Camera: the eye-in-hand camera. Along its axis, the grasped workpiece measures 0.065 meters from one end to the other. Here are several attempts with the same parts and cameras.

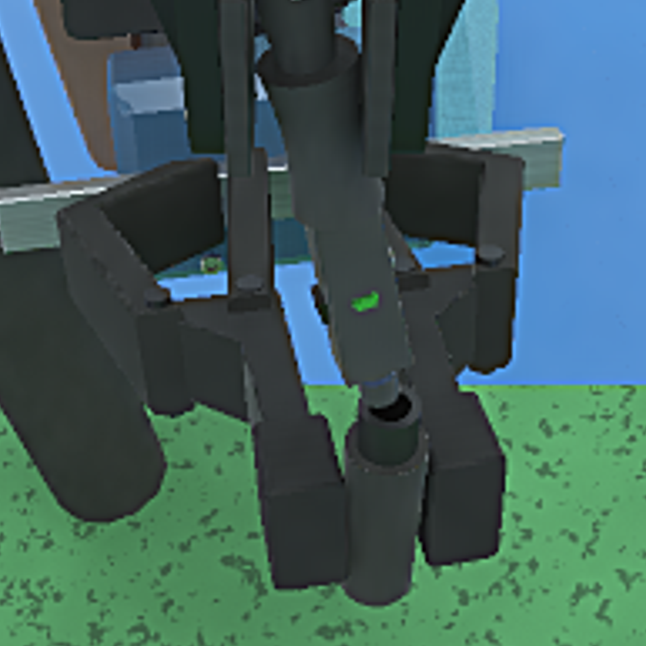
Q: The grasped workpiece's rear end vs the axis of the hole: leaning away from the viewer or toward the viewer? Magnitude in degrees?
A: 2° toward

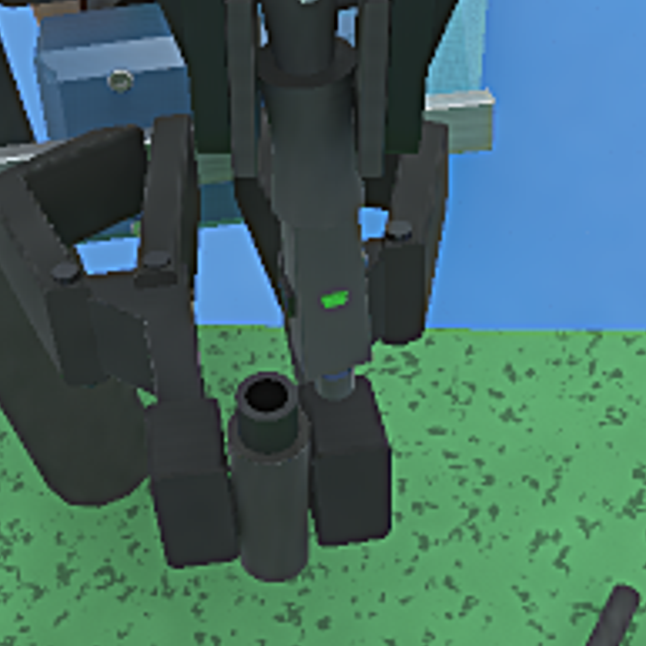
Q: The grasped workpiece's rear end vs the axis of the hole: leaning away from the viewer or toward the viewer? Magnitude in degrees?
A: 1° away

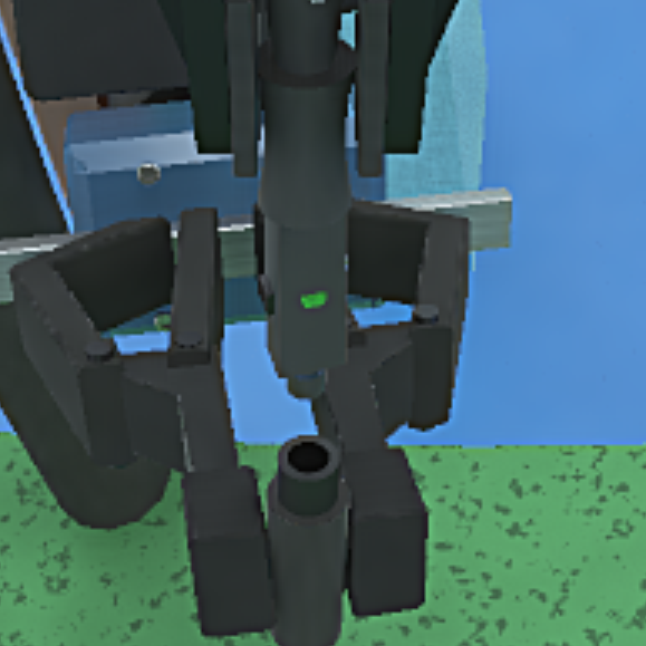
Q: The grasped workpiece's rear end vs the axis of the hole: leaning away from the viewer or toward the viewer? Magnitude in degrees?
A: 7° toward

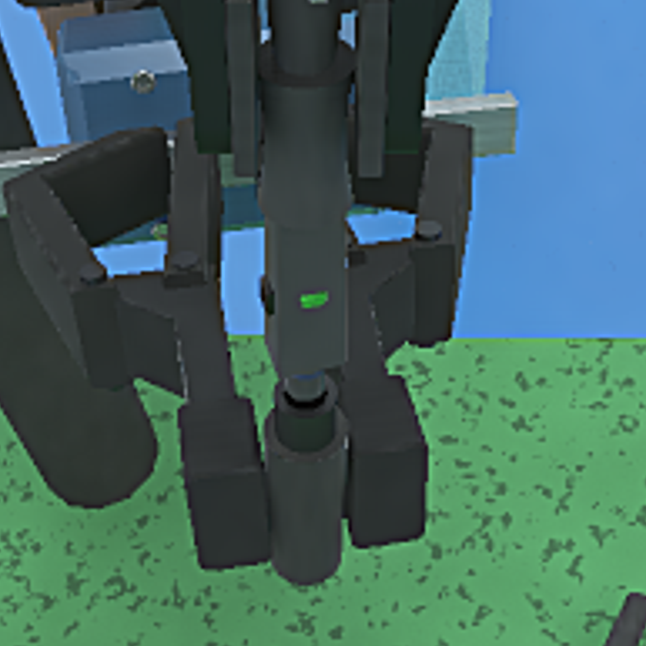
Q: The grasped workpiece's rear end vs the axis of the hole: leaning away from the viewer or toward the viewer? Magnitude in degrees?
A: 0°

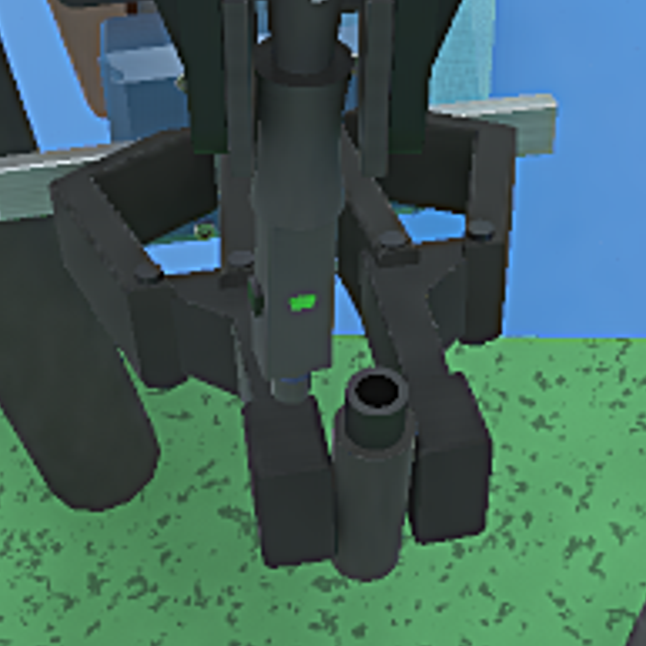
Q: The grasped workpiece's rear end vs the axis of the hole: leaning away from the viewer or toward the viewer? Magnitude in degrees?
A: 1° away

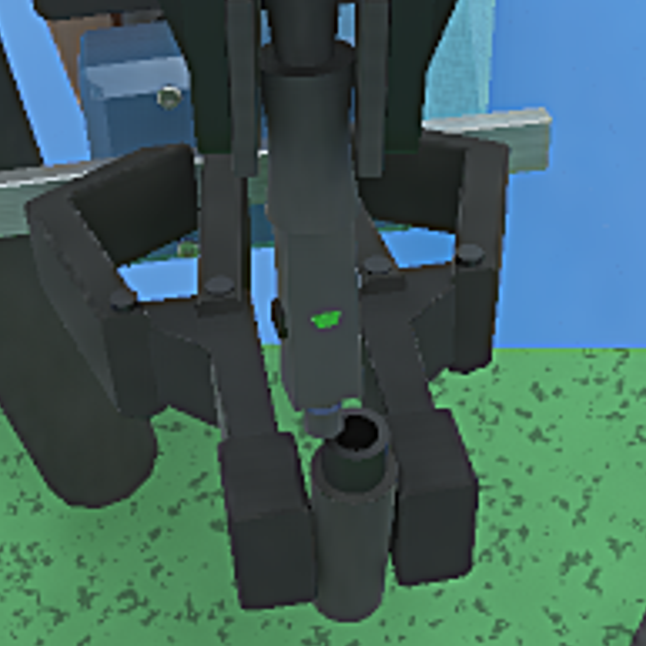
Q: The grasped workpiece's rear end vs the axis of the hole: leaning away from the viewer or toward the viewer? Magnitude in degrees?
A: 9° away

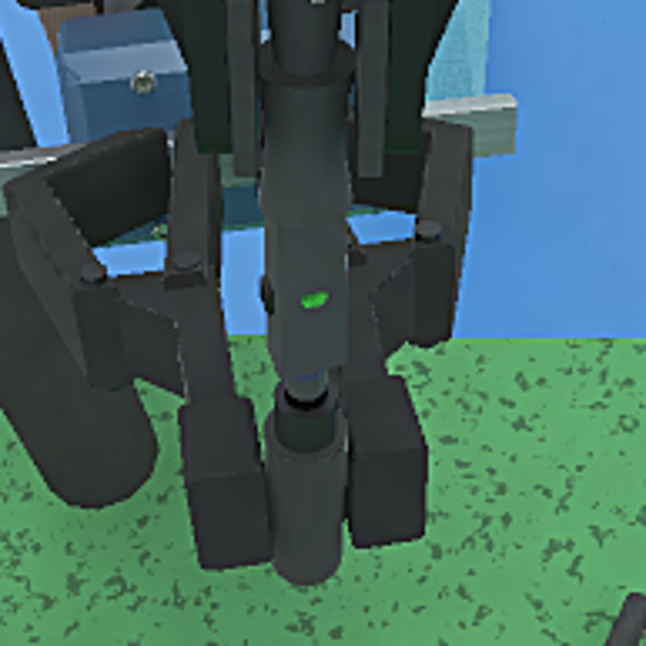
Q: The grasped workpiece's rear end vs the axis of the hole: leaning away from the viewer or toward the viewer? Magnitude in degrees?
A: 0°

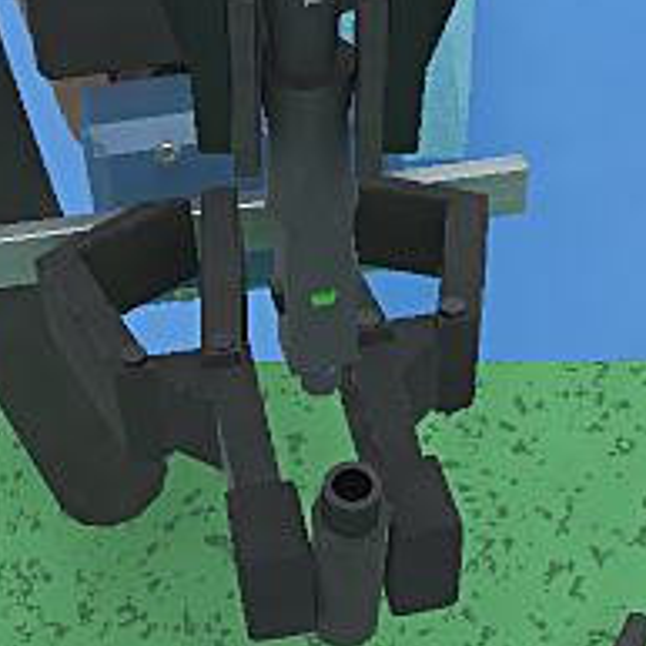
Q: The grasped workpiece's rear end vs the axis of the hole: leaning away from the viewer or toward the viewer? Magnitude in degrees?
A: 1° toward
